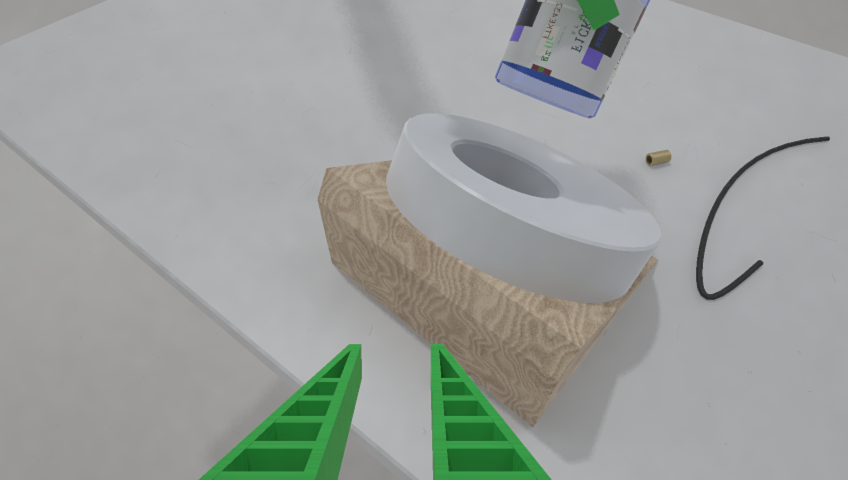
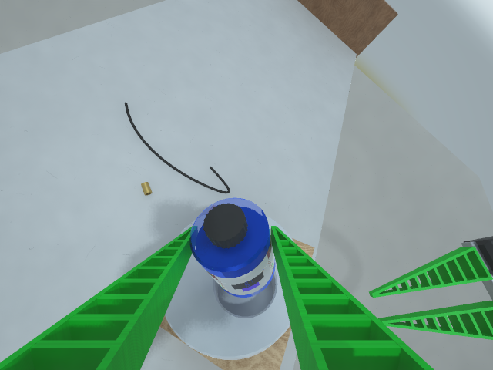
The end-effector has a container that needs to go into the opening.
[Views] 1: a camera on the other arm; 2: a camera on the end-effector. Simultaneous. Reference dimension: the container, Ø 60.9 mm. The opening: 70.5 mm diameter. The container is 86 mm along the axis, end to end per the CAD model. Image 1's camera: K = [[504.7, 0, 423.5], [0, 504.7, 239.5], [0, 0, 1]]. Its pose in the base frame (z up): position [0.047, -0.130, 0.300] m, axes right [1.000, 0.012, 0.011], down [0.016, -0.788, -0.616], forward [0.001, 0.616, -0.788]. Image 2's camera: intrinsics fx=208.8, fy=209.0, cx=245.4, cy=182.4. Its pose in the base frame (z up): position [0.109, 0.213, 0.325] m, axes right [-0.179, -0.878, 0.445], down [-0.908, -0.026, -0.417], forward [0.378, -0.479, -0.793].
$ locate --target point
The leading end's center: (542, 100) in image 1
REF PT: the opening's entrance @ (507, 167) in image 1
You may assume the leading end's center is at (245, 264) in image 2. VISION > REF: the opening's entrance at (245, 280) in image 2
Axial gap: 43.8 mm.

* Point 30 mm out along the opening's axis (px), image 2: (245, 271)
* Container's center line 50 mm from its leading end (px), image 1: (582, 10)
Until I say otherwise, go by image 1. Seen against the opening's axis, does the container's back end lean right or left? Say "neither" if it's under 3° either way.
neither
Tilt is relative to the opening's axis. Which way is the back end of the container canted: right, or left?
It's canted left.
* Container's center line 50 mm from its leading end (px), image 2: (234, 242)
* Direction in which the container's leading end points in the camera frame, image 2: [0.17, 0.65, 0.74]
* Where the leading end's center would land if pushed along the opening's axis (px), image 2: (245, 278)
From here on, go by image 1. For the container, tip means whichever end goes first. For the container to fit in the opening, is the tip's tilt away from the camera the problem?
No
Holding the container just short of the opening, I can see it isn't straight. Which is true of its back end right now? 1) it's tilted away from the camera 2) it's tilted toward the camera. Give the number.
1
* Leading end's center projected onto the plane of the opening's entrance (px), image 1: (510, 168)
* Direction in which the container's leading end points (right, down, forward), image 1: [-0.35, 0.89, 0.29]
